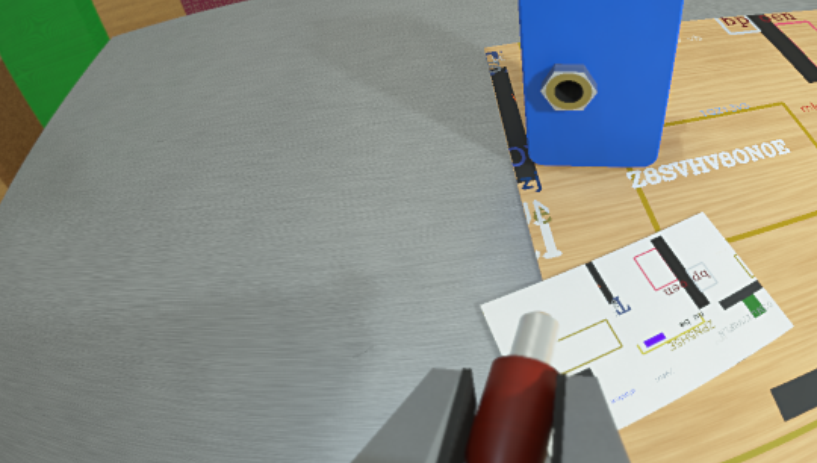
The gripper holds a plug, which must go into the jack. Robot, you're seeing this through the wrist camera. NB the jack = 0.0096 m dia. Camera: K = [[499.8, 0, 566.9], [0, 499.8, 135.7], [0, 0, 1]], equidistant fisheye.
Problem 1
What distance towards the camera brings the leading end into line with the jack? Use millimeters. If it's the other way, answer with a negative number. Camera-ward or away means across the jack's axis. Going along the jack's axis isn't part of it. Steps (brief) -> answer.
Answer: Leading end at (541, 319), jack at (568, 91)
Gap along the axis ≈ 78.8 mm
Pushed straight in, it lands at (556, 91)
Its miss has a component of 0.0 px towards the camera
Scale that way ≈ 2.42 px/mm
Offset = 0.0 / 2.42 = 0.0 mm
=> 0.0

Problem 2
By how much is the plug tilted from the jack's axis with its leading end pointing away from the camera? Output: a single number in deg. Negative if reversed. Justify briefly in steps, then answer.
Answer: If it were straight, the plug would be seen about 65° from end-on
It's seen about 57° from end-on
Its rear end leans 65 - 57 = 8° towards the camera, so its leading end points away from the camera
=> 8

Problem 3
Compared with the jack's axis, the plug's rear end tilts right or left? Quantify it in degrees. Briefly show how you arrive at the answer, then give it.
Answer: Leading end at (541, 319)
30 mm back along its center line: (508, 444)
If it were straight, that would be at (533, 453)
The difference has a component of 24.6 px left
At about 5.33 px/mm, that's 24.6 / 5.33 = 4.6 mm
Its rear end leans asin(4.6 / 30) = 9° that way, so its leading end points right
=> 9 degrees left

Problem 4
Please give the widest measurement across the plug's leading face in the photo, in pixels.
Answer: 29

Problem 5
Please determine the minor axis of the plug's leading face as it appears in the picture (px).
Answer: 15

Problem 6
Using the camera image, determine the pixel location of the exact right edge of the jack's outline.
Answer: (583, 92)

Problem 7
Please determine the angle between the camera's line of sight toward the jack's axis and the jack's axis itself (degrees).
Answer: 39

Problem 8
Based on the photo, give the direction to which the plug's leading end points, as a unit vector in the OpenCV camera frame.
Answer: [0.17, -0.56, 0.81]

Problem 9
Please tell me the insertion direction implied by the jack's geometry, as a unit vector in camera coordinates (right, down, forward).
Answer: [0.03, -0.69, 0.72]

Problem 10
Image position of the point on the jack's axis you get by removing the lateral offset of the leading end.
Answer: (559, 320)
